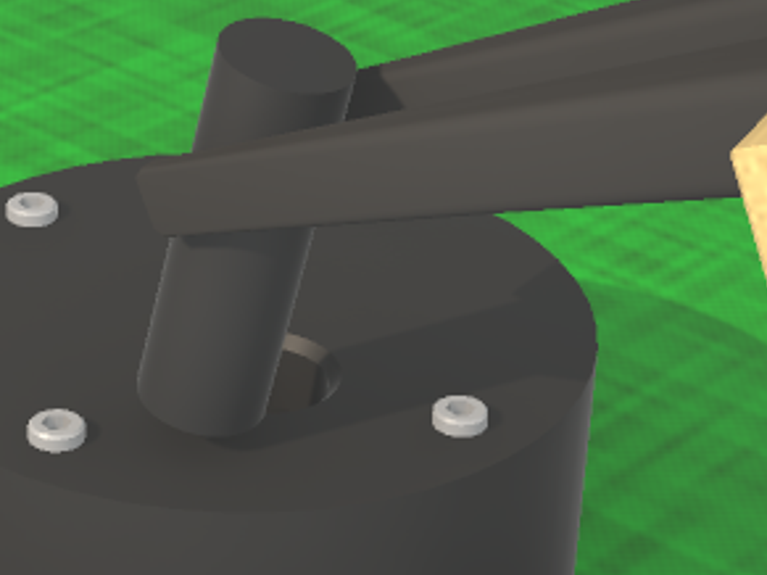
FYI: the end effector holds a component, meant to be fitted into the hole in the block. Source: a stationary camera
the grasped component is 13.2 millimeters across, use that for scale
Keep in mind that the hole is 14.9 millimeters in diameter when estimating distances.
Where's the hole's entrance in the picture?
(258, 371)
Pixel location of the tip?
(201, 395)
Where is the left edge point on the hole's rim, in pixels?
(187, 368)
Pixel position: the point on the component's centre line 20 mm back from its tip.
(242, 231)
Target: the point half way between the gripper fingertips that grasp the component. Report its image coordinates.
(191, 169)
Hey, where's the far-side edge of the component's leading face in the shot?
(204, 357)
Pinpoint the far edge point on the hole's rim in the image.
(259, 335)
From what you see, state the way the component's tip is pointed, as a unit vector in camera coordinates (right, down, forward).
[-0.23, 0.79, 0.57]
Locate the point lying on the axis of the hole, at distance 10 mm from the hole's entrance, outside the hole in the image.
(261, 286)
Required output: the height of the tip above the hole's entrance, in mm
3.9
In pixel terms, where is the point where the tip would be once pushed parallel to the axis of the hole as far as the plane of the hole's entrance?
(200, 428)
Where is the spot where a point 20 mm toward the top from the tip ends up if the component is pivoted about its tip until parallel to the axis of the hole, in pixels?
(205, 217)
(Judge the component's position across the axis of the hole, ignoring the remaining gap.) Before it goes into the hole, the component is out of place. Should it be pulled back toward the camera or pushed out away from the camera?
Pushed out
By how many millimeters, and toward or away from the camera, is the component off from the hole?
11.9 mm toward the camera.
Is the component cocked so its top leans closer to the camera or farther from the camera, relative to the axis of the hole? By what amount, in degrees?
5.5 degrees closer
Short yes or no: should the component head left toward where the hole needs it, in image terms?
No
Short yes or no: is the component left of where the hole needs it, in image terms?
Yes
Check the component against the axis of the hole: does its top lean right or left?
right
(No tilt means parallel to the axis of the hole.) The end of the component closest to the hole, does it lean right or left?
It leans left.
